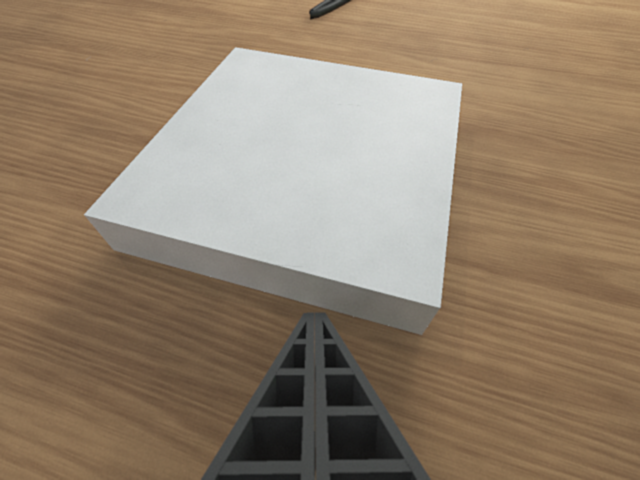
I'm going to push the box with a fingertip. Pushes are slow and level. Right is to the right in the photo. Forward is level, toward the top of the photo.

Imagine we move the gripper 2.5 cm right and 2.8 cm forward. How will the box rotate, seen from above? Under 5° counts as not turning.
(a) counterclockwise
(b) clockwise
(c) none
a

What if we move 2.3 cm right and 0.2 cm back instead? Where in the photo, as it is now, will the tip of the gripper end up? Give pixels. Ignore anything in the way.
[384, 341]

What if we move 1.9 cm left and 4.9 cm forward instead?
[269, 219]
